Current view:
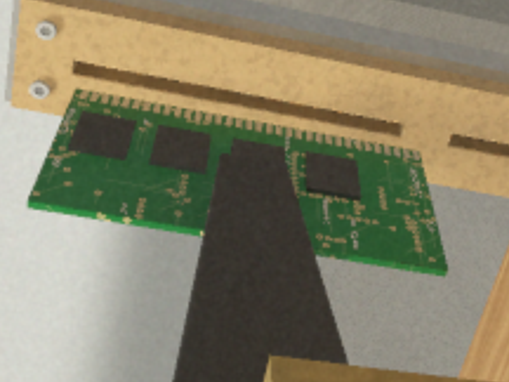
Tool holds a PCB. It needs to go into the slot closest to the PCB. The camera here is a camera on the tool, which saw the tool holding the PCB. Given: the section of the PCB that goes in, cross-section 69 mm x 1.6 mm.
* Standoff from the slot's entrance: 12 mm
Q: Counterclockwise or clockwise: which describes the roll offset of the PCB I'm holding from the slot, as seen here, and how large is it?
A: Counterclockwise, 2°.
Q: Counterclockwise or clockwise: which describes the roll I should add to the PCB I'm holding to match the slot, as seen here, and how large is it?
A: Clockwise, 2°.
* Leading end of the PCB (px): (251, 123)
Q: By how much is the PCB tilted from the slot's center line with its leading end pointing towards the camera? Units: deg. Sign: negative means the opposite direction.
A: 2
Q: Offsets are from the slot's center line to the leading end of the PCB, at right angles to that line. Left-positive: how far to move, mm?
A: 1 mm
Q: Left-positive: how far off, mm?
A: -1 mm
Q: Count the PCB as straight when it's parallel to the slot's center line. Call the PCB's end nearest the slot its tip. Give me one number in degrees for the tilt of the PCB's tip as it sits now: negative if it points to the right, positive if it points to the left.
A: -3°
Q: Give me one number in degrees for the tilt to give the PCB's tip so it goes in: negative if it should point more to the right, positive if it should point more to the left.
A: +3°
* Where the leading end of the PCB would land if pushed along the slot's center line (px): (250, 97)
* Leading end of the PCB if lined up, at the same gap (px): (244, 126)
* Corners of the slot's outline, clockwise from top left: (75, 61), (404, 124), (400, 136), (73, 74)
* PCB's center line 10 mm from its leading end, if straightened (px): (252, 147)
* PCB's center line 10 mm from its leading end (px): (249, 149)
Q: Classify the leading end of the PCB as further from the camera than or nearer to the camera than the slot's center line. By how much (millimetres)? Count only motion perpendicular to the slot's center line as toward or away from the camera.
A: Nearer, 1 mm
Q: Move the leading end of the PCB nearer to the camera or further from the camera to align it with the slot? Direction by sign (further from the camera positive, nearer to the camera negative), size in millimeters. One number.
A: 1
